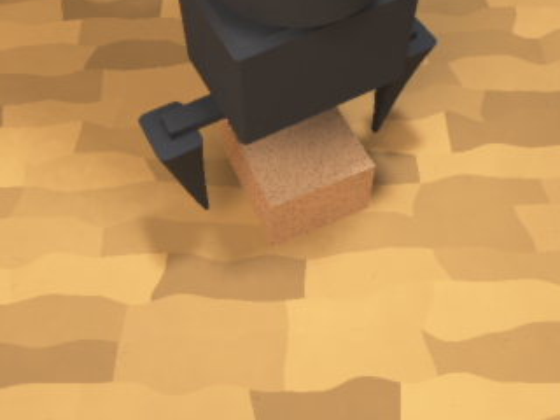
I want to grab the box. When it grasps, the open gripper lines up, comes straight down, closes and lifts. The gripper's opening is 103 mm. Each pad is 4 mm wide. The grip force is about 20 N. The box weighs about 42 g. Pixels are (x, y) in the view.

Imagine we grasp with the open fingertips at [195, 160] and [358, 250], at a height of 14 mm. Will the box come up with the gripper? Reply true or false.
false
